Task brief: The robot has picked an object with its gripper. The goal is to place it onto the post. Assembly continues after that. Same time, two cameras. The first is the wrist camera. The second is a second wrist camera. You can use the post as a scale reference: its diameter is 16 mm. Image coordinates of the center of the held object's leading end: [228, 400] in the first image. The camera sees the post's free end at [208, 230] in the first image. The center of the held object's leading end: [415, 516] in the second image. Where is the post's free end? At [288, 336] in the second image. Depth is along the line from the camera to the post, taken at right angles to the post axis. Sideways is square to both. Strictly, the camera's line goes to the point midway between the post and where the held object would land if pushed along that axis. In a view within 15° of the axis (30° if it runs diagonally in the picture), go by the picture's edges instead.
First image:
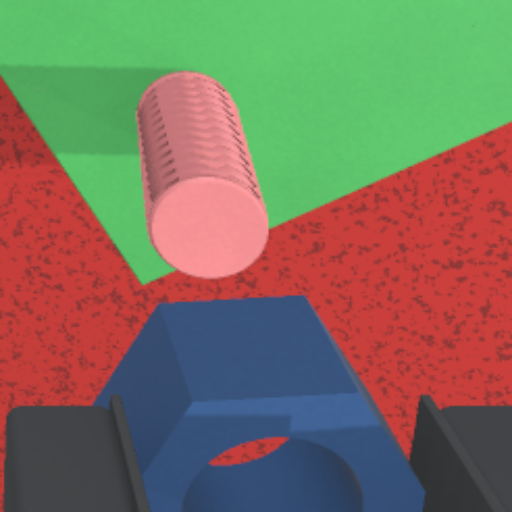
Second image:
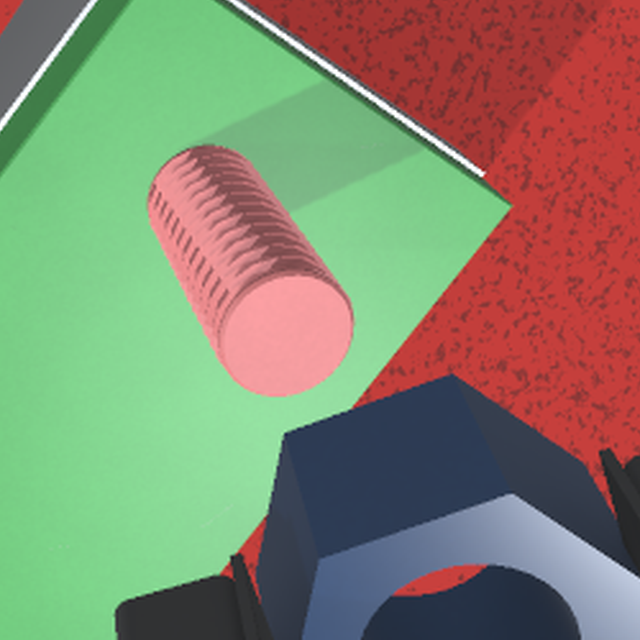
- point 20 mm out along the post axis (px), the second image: [363, 459]
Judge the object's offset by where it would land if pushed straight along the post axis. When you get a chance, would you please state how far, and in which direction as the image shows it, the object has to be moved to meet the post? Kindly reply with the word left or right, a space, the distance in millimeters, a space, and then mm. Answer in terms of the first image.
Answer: right 1.2 mm
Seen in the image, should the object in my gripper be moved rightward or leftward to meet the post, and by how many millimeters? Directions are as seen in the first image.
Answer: Rightward, 1.2 mm
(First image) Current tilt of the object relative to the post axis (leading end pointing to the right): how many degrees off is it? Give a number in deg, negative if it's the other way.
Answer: -9
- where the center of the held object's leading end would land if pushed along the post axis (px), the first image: [199, 236]
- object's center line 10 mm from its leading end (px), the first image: [259, 479]
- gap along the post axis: 29.2 mm
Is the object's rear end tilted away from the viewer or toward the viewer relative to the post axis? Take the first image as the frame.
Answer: away
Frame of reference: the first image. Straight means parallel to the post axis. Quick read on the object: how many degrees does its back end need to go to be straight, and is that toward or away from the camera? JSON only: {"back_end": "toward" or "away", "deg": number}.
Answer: {"back_end": "toward", "deg": 2}
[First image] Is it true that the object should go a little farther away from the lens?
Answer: No
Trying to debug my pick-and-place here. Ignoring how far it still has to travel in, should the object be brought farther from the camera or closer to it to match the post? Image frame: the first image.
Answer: Closer
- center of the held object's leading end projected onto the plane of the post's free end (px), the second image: [294, 324]
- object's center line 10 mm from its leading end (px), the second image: [453, 614]
